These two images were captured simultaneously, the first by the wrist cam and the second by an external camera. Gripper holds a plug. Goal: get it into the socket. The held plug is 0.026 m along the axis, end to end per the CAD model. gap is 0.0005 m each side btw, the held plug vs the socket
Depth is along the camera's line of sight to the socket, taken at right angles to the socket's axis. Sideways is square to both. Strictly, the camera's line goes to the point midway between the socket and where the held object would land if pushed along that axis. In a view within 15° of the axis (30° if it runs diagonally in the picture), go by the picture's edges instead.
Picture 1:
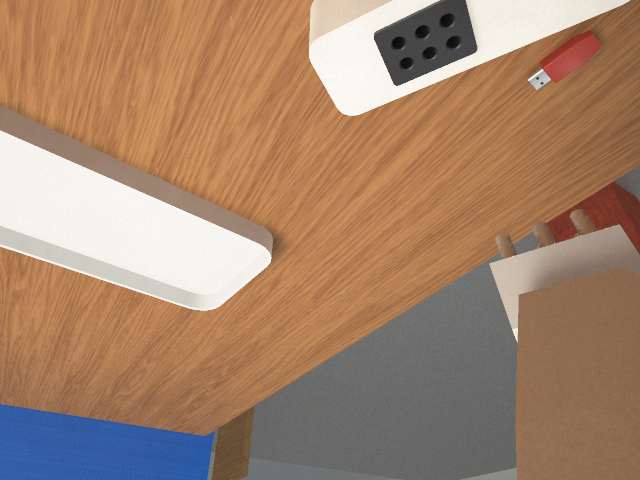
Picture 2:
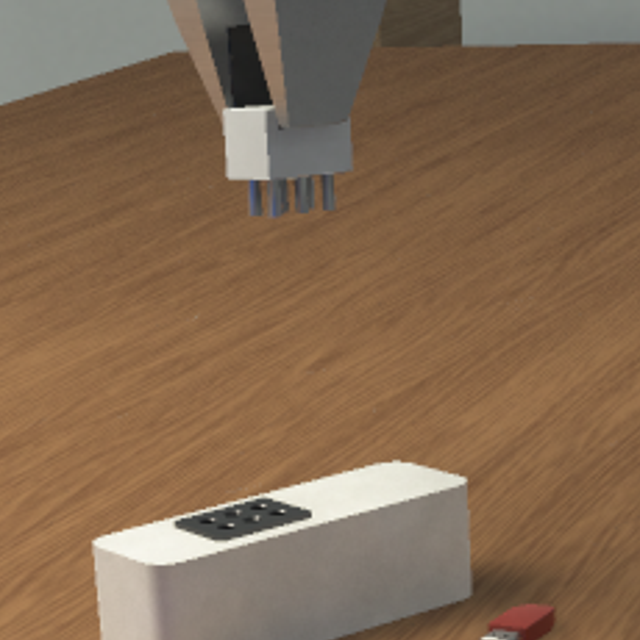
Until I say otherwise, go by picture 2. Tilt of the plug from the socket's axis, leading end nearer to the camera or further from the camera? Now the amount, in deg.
5° nearer
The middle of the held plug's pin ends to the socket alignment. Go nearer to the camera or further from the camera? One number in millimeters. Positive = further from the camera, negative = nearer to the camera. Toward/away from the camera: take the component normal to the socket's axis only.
+2.9
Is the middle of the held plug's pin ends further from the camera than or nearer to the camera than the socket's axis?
Nearer
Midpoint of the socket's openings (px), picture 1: (426, 43)
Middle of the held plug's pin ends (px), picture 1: (541, 237)
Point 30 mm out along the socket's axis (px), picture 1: (440, 97)
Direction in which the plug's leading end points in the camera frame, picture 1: [-0.01, -0.73, 0.68]
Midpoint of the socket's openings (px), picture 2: (242, 516)
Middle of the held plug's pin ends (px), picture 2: (292, 212)
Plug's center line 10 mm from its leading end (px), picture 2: (290, 171)
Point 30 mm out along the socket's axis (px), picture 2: (234, 400)
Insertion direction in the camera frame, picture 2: [0.06, 0.94, 0.32]
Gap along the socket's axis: 76.3 mm
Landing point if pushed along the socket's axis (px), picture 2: (312, 514)
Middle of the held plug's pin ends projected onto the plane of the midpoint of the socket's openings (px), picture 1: (473, 59)
